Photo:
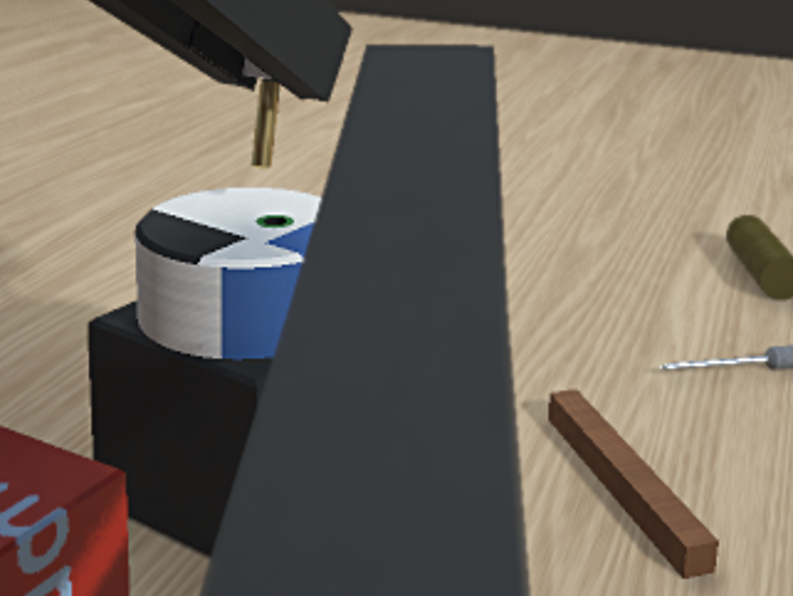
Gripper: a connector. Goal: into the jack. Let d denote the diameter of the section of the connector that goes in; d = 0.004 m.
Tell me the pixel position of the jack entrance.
(275, 221)
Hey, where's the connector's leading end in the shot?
(260, 168)
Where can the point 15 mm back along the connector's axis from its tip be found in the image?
(269, 93)
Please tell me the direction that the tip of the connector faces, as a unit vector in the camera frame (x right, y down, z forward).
[-0.12, 0.99, 0.07]
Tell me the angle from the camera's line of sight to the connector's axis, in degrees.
83 deg
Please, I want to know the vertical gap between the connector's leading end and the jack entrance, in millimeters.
9.4 mm
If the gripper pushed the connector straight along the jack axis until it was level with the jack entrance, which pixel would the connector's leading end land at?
(260, 212)
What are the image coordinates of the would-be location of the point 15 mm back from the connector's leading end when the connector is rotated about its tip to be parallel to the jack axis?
(260, 95)
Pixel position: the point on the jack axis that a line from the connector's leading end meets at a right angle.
(275, 176)
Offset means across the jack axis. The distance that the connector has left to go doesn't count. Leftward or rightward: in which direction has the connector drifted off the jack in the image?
Leftward
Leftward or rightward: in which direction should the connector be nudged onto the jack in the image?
Rightward
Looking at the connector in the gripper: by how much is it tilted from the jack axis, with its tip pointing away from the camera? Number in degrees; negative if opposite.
-11
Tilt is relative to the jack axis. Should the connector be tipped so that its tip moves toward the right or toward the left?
Its tip should move toward the right.
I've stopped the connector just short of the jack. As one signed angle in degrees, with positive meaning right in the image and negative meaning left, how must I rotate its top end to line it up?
-6°
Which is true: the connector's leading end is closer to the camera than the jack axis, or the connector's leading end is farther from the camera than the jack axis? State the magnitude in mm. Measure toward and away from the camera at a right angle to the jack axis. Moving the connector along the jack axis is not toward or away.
farther, 5.2 mm
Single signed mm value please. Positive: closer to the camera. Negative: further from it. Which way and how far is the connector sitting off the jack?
-5.2
